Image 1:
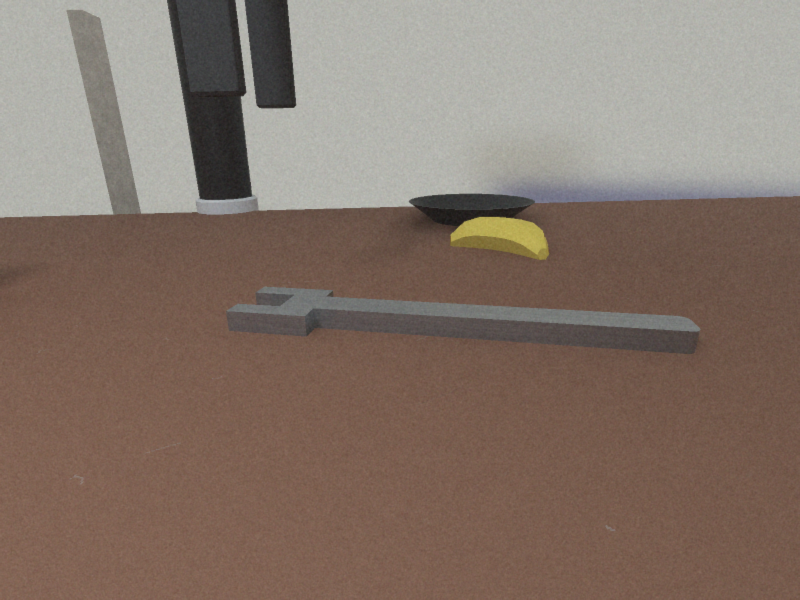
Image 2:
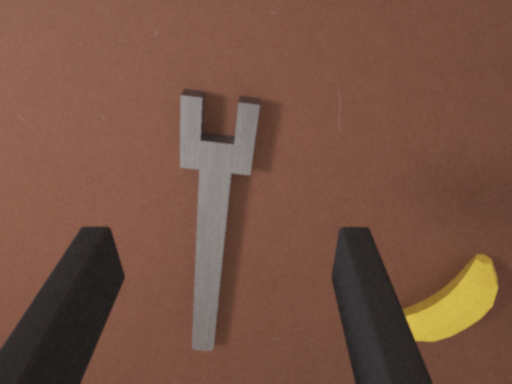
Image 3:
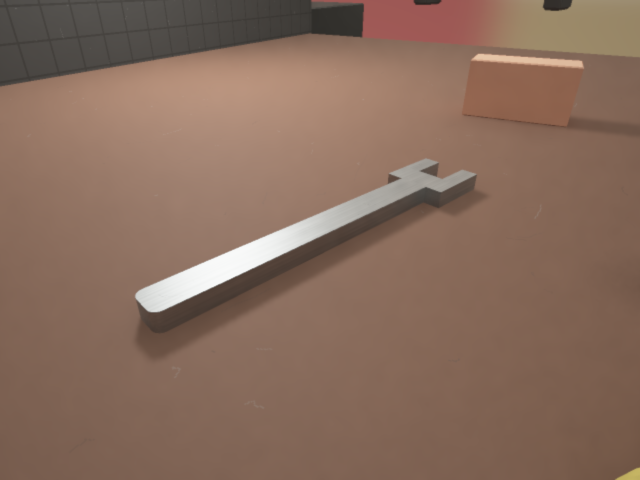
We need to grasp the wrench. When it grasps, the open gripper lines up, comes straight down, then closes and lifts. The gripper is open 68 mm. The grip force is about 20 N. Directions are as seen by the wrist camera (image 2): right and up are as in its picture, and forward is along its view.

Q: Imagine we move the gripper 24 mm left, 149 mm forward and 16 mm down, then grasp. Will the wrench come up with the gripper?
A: Yes

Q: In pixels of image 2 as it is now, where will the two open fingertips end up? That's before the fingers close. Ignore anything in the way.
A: [164, 239] and [256, 239]

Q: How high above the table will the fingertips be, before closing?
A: 3 mm

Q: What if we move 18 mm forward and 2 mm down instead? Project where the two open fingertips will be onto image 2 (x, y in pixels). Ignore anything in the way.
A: [138, 248] and [323, 248]

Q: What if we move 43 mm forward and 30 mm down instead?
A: [157, 302] and [312, 302]

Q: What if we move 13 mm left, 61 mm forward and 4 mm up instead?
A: [141, 222] and [280, 223]

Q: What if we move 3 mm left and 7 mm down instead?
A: [110, 272] and [324, 273]

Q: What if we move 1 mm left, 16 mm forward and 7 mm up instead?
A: [134, 225] and [321, 225]

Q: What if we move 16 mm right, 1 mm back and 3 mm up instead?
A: [169, 242] and [386, 242]
